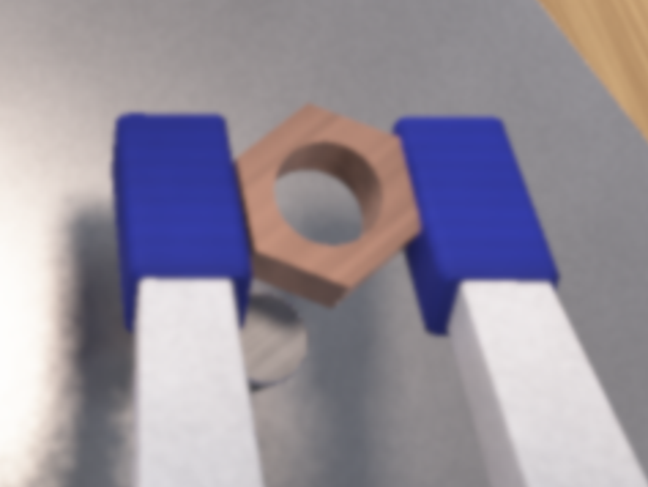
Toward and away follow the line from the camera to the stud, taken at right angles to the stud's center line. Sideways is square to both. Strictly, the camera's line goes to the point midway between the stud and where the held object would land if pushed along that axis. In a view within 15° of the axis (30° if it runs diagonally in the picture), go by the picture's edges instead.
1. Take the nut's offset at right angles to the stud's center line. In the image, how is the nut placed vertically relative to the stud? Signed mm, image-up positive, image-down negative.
+6.7 mm
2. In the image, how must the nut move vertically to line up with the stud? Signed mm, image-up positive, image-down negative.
-6.7 mm
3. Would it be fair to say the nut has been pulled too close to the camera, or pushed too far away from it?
pushed
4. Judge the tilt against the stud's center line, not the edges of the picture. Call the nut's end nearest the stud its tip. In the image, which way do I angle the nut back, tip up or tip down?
Tip up
